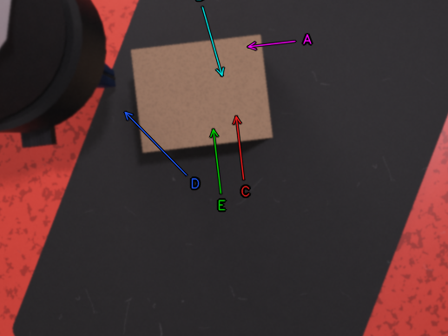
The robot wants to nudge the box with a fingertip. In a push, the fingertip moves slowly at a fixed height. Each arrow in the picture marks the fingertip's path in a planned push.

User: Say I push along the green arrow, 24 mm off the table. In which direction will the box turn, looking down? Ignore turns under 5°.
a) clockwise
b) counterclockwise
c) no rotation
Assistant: c
